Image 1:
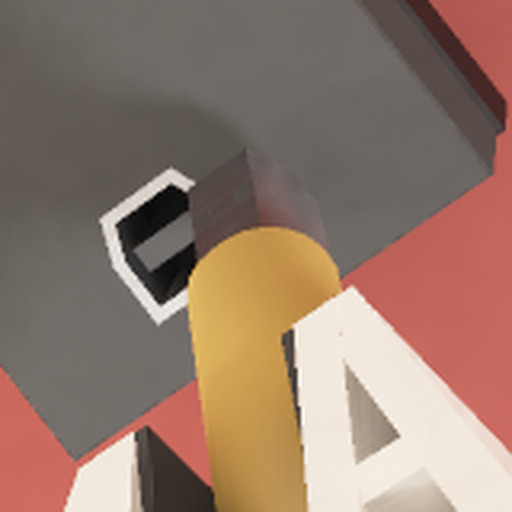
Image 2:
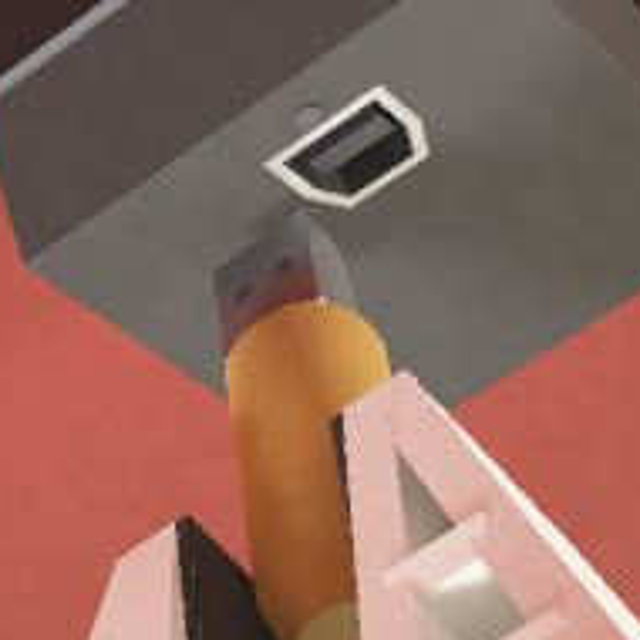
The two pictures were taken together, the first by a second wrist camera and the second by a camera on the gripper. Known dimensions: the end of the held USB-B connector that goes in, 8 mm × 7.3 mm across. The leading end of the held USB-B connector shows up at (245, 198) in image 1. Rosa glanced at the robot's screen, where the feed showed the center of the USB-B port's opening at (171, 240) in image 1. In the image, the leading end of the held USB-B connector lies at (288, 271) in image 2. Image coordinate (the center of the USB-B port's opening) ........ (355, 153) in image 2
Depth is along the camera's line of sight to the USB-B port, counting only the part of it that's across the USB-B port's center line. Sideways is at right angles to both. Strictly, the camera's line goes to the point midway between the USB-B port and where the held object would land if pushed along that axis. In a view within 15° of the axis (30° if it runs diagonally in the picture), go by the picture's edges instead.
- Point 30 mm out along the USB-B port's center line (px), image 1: (109, 350)
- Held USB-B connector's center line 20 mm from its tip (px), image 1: (274, 351)
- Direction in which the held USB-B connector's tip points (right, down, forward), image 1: [0.03, -0.49, 0.87]
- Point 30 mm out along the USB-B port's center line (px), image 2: (500, 485)
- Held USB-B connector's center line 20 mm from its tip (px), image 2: (318, 432)
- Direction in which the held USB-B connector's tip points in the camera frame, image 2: [0.03, -0.49, 0.87]
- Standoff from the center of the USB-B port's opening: 0.0056 m
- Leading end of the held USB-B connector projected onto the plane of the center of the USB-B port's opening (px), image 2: (265, 214)
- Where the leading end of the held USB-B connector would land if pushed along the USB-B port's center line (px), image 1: (253, 181)
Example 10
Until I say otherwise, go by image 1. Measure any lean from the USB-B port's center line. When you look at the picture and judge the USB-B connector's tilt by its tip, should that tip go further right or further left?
The tip should go further right.
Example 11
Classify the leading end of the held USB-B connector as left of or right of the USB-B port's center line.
Right
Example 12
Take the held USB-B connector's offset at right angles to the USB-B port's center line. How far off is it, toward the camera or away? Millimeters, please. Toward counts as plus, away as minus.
+7.4 mm
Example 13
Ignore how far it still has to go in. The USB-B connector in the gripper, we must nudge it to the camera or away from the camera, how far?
Away from the camera, 7.4 mm.
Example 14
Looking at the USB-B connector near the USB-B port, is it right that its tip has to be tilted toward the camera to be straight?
No
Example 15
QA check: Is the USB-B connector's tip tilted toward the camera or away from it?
The tip is tilted 12° toward the camera.
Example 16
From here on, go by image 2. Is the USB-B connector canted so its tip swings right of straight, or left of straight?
Right
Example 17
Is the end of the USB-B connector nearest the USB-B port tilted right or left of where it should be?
right
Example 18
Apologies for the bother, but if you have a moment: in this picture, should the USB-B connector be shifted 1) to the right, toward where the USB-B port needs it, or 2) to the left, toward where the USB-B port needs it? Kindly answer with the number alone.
1
